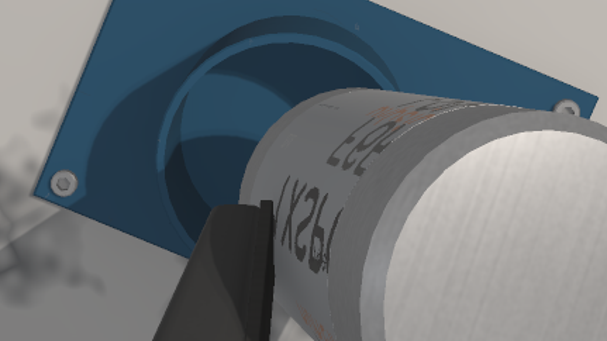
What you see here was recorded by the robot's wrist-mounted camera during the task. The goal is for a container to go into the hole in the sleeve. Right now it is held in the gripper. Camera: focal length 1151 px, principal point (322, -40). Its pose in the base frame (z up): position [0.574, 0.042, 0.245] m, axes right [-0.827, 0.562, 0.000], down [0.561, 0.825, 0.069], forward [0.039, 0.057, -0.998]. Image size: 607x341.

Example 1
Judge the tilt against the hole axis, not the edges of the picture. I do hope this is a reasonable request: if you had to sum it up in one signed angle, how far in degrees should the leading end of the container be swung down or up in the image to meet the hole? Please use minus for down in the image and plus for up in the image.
+8°

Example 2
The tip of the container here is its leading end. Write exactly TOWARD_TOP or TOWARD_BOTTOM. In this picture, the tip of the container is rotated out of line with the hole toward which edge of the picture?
TOWARD_BOTTOM

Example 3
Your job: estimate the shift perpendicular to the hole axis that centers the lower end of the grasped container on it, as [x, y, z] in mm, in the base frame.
[8.5, -8.8, 0.0]

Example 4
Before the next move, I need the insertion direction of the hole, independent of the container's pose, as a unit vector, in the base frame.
[0.00, 0.00, -1.00]

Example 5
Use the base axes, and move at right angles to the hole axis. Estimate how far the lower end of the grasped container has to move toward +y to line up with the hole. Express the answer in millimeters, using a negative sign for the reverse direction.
-9

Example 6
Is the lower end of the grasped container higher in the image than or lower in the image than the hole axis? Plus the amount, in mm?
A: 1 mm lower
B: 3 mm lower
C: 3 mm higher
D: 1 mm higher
B

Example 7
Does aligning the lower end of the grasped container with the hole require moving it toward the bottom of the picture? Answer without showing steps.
no

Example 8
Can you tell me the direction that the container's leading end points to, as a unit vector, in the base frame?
[0.28, -0.02, -0.96]

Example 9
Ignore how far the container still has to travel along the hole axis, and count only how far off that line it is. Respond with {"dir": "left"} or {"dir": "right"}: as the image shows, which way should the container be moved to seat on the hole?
{"dir": "left"}

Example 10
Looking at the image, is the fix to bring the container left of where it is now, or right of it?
The fix is to bring it left.

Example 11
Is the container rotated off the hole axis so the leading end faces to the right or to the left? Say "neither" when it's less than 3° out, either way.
left
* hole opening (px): (286, 164)
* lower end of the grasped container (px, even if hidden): (352, 206)
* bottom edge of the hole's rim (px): (287, 284)
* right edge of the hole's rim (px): (409, 164)
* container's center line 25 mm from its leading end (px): (397, 228)
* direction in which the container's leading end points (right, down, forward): [-0.25, 0.07, 0.97]

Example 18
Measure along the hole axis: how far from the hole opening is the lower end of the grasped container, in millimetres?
Can't tell exactly when looking along the axis: roughly 11 to 34 mm. A side view would settle it.
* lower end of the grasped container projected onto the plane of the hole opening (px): (350, 177)
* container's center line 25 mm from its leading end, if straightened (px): (357, 252)
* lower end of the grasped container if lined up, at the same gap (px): (283, 191)
